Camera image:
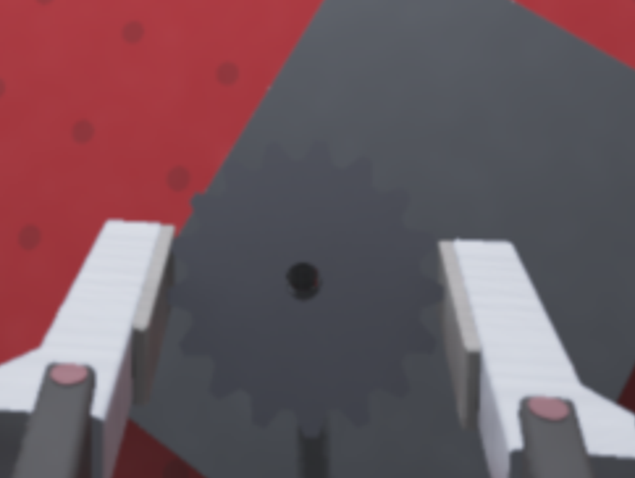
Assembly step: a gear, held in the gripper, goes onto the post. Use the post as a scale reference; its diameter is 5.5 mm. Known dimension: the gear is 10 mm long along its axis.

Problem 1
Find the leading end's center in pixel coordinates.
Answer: (303, 281)
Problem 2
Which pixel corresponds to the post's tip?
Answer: (302, 274)
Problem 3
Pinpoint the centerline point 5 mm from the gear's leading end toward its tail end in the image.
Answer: (303, 281)
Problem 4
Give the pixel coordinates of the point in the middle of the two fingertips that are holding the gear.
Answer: (304, 267)
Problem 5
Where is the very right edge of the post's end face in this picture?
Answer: (318, 274)
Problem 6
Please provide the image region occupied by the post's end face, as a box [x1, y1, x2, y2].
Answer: [286, 258, 317, 291]
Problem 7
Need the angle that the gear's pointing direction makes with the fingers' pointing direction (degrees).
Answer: 28
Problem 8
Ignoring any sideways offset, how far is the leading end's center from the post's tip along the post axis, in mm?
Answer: Hard to tell from nearly end-on: roughly 0 to 8 mm. A side view would settle it.
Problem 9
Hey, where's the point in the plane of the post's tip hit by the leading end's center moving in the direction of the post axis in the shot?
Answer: (303, 281)
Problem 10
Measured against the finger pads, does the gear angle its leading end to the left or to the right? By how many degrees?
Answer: 0°
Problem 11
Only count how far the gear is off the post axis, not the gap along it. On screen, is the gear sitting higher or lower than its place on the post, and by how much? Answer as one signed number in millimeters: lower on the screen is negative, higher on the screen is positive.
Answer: -1 mm
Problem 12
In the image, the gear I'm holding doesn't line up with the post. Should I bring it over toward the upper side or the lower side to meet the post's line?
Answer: upper
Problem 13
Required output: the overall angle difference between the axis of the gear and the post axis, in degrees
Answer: 1
